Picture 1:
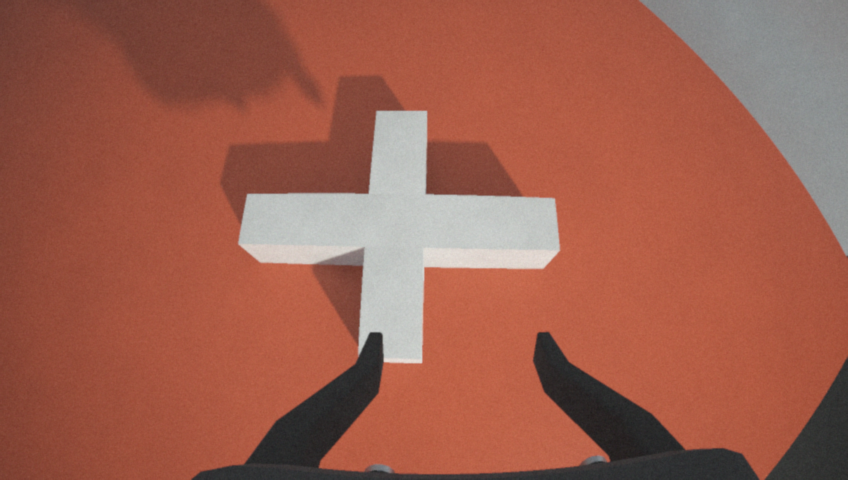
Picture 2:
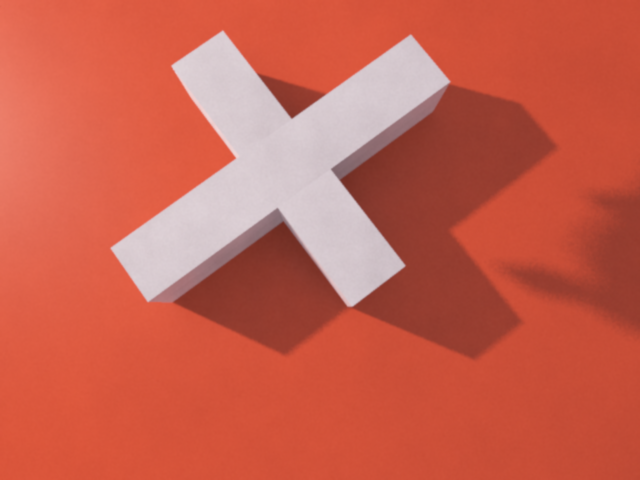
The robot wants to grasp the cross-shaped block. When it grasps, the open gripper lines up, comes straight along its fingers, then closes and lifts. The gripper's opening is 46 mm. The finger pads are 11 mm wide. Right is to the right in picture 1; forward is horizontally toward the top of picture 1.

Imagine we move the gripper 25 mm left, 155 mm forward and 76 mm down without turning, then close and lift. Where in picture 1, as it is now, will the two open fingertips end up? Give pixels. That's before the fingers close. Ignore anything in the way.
(363, 97) and (438, 97)

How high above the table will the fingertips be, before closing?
30 mm

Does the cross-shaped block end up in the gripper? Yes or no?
No
